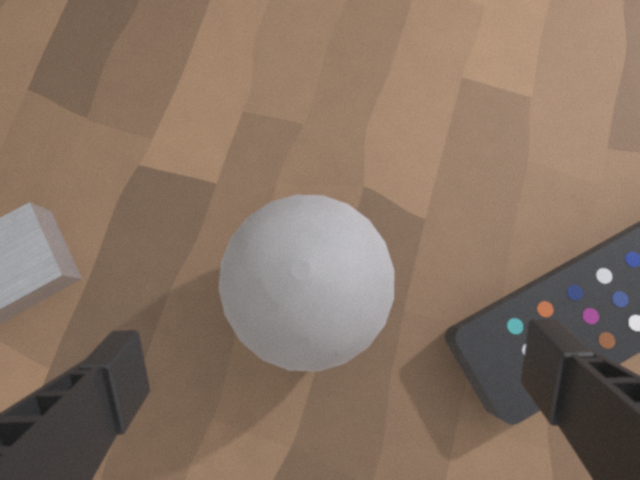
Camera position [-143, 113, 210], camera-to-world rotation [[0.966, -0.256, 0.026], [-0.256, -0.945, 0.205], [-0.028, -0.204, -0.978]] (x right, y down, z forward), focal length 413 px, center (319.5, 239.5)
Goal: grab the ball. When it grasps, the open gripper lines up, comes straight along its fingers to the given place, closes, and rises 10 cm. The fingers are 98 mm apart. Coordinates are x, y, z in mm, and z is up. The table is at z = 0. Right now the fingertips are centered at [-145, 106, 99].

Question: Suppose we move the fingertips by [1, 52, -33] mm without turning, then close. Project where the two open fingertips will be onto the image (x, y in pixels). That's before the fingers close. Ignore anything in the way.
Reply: [164, 211] and [434, 202]

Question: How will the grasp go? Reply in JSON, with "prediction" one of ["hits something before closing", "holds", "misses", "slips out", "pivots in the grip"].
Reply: {"prediction": "slips out"}

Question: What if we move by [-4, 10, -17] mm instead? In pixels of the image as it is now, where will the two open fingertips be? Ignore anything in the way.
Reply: [152, 329] and [473, 320]
